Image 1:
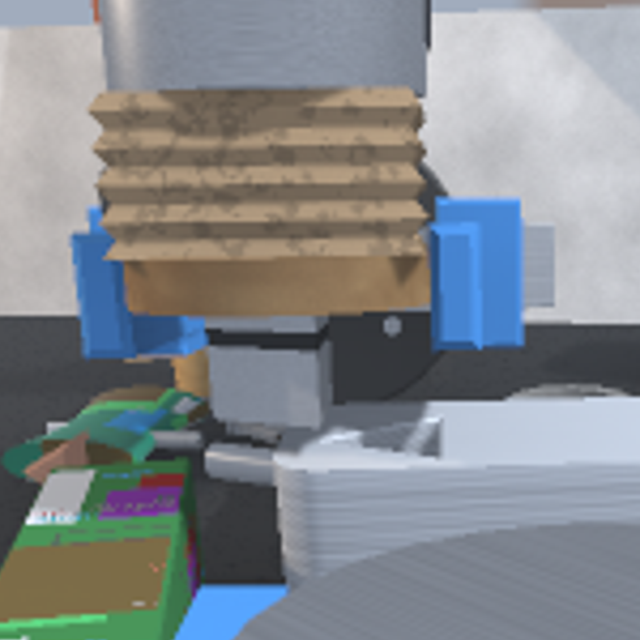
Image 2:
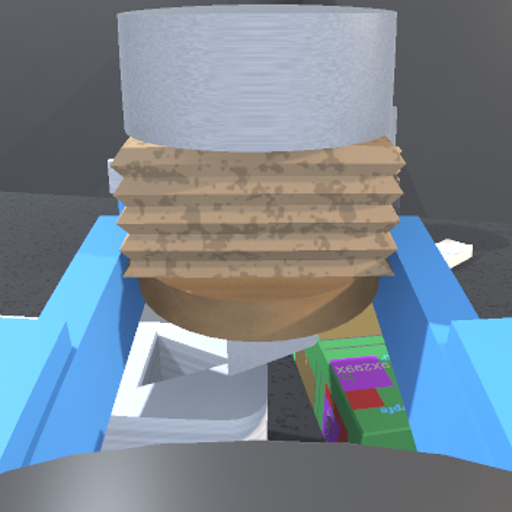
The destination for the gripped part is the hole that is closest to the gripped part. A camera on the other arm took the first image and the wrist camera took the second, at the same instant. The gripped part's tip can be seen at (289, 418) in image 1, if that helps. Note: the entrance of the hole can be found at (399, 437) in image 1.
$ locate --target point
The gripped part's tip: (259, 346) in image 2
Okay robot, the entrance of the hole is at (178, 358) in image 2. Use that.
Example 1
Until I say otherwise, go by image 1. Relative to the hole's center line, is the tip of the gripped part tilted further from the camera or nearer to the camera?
Nearer

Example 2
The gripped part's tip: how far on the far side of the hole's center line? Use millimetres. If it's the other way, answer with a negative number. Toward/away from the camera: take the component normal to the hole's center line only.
2.6

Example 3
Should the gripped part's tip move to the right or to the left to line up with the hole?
Right

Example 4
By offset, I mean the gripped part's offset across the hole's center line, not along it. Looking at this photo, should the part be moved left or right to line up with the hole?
It should be moved right.

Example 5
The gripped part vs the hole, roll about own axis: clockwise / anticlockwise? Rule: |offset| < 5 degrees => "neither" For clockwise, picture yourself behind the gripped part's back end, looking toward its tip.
neither

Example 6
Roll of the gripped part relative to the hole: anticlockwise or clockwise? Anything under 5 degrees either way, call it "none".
none

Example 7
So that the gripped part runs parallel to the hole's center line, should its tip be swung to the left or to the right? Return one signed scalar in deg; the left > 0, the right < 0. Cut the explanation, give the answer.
-1

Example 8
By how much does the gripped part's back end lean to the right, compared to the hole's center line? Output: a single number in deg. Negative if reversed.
1

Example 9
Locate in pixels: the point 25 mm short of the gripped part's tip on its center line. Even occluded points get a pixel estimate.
(281, 288)

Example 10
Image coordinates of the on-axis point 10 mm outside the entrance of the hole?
(396, 388)

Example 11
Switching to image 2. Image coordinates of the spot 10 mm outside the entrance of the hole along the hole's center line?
(176, 325)

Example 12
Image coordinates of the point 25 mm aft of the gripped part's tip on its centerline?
(258, 262)

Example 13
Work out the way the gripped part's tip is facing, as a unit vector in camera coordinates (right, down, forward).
[0.01, 0.91, 0.41]

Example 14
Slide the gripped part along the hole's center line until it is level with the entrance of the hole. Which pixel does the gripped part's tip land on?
(259, 360)

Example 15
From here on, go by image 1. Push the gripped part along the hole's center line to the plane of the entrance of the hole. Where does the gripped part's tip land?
(291, 439)

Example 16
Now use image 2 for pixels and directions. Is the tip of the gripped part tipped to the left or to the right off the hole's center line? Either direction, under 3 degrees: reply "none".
none

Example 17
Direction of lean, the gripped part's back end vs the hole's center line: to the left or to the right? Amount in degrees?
1 degree left
